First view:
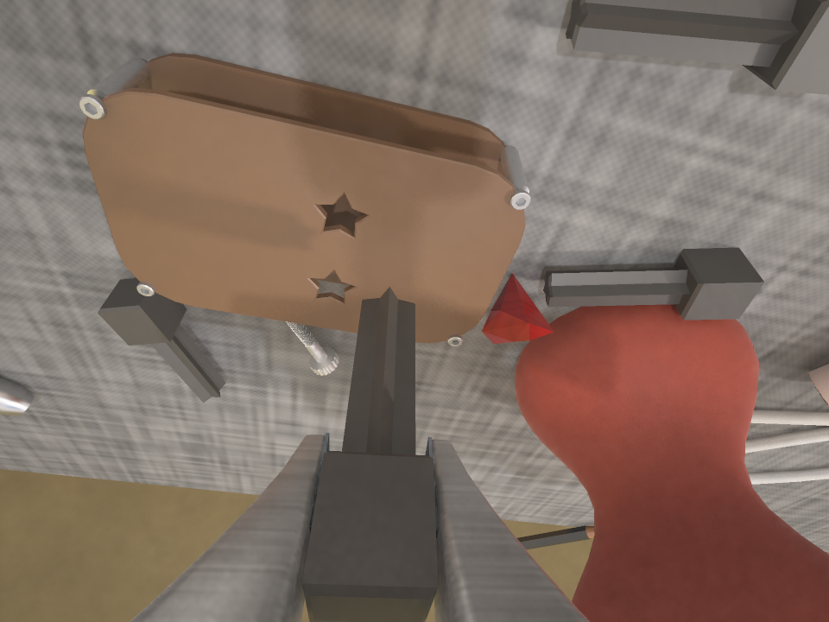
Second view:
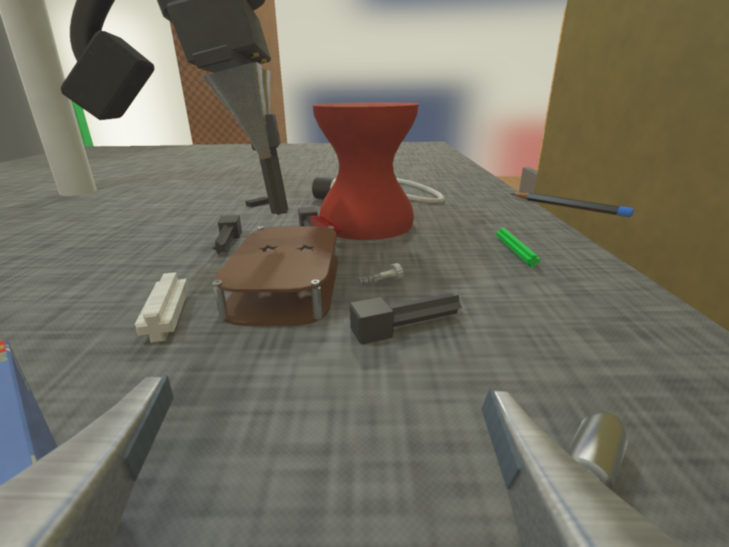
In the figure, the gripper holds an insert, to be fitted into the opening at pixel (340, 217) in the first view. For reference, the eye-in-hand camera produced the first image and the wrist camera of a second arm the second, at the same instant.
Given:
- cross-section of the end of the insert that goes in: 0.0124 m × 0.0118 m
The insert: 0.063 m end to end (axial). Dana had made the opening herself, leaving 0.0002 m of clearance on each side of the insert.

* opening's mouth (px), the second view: (268, 248)
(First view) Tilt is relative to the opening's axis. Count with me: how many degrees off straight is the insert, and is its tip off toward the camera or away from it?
6 degrees, away from the camera.
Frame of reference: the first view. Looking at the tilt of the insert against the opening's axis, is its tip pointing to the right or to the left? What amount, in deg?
0°
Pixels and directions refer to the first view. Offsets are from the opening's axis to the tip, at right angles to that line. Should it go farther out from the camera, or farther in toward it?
Farther in toward the camera, 8 mm.
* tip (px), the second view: (280, 213)
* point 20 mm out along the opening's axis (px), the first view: (328, 271)
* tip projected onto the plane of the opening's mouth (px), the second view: (283, 240)
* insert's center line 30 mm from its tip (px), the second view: (271, 168)
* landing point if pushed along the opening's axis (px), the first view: (393, 251)
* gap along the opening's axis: 20 mm
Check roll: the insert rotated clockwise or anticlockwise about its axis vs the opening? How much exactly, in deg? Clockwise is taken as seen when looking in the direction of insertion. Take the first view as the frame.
anticlockwise, 7°
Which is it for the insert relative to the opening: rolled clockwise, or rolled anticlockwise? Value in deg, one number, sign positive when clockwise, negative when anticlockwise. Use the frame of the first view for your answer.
-7
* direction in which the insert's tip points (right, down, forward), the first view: [0.00, -0.66, 0.75]
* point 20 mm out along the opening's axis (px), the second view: (265, 220)
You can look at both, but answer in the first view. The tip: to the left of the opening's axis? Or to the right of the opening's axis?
right
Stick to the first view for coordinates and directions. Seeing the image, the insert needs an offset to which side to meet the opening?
The left
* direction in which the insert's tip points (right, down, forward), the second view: [0.11, 0.90, 0.42]
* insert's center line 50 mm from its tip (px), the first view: (374, 517)
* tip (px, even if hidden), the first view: (388, 305)
